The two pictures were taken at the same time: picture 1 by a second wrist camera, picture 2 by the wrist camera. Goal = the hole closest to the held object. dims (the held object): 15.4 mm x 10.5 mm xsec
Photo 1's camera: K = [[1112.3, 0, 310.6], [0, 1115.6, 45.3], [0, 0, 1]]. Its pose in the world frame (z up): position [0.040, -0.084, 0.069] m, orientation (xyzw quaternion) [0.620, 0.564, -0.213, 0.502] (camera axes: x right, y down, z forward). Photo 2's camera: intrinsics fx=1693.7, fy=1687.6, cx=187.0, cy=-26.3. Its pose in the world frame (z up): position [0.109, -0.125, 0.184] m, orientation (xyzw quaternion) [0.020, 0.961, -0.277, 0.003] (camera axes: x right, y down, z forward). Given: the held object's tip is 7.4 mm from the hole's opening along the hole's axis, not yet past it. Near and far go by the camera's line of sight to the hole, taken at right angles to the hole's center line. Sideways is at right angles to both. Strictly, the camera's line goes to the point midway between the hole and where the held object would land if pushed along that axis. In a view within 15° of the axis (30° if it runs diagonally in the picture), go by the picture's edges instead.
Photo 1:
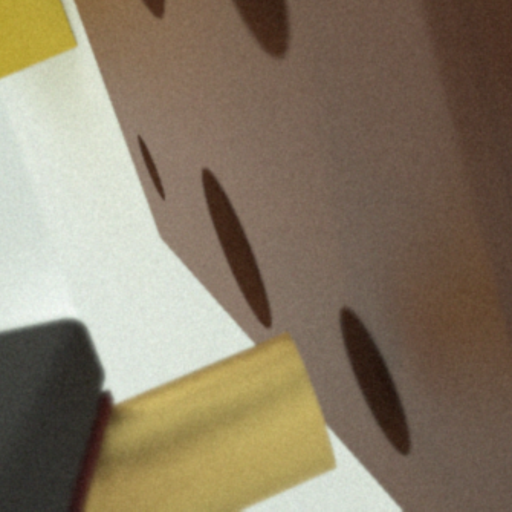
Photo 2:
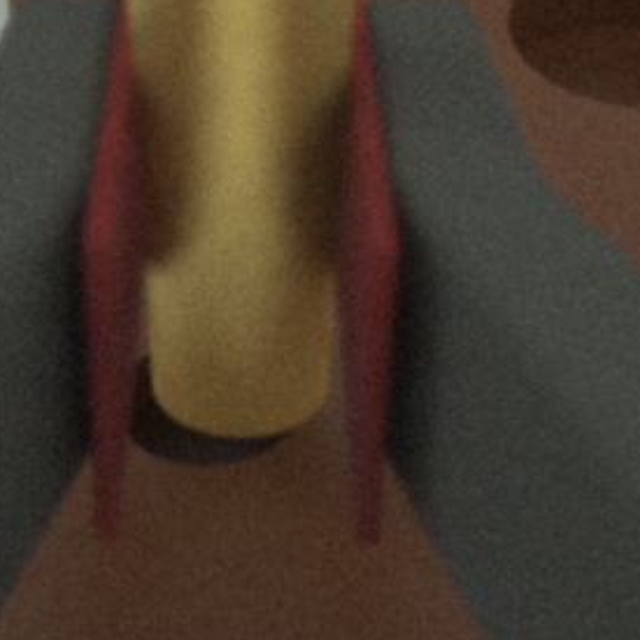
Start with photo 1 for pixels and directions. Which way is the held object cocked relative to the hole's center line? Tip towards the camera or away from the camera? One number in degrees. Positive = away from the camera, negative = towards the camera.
-7
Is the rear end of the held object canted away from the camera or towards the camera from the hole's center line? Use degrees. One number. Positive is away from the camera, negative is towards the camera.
7
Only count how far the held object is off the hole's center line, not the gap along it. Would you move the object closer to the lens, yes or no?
No
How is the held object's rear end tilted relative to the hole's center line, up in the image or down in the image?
Up
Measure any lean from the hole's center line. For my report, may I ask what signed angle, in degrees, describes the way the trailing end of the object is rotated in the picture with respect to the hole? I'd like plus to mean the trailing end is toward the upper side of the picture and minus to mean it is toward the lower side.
+5°
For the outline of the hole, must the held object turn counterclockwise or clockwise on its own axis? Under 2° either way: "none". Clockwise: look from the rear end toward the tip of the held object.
Counterclockwise
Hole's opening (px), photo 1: [374, 381]
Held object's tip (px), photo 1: [311, 400]
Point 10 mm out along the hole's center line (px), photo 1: [289, 428]
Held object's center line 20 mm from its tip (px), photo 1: [118, 483]
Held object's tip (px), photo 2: [240, 383]
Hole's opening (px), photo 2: [207, 400]
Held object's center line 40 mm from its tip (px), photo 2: [240, 83]
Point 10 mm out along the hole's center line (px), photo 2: [206, 354]
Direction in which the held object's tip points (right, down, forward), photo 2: [0.02, 0.71, 0.70]
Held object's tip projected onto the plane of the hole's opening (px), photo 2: [239, 416]
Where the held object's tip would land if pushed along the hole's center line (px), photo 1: [374, 365]
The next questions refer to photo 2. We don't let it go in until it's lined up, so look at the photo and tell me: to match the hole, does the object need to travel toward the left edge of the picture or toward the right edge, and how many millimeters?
Toward the left edge, 3 mm
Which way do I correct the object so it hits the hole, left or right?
left
